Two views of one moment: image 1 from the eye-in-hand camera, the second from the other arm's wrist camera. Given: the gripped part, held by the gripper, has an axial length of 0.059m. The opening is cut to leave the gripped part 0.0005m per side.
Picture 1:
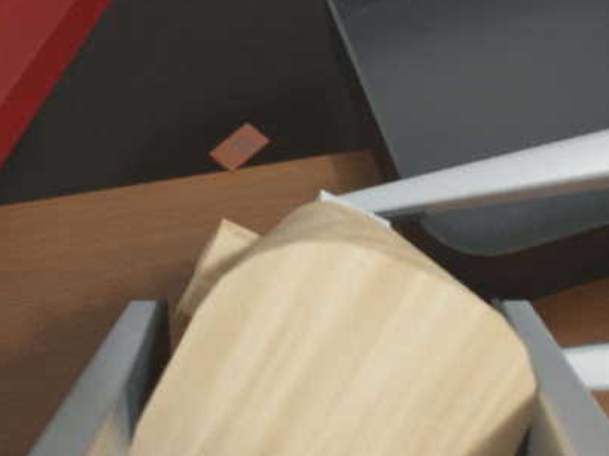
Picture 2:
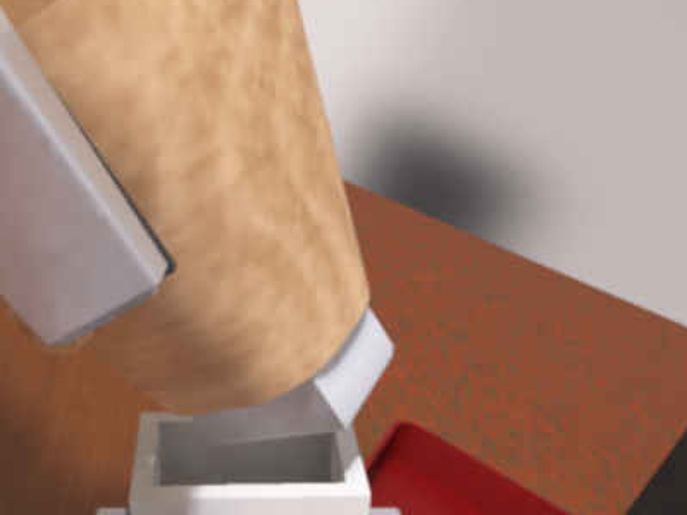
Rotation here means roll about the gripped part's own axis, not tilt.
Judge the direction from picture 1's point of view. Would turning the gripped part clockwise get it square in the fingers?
no
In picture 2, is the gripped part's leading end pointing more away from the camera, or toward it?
away
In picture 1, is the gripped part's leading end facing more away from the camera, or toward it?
away
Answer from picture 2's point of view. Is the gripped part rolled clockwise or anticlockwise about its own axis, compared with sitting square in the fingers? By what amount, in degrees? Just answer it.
27° clockwise
